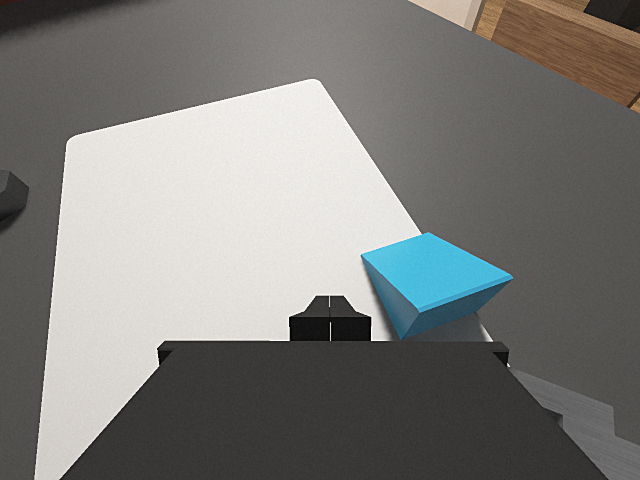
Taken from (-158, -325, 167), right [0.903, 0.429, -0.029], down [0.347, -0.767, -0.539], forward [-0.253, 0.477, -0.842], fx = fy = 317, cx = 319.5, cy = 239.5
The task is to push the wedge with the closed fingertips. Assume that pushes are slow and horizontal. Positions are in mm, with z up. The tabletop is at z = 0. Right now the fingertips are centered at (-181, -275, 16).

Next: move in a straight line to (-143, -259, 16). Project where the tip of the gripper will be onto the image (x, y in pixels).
(414, 315)

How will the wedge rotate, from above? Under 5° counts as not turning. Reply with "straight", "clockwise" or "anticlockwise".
anticlockwise

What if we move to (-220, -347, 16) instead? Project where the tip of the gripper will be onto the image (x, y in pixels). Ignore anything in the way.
(174, 424)

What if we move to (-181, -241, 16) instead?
(355, 257)

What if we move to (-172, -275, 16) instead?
(347, 319)

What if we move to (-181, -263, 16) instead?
(339, 291)
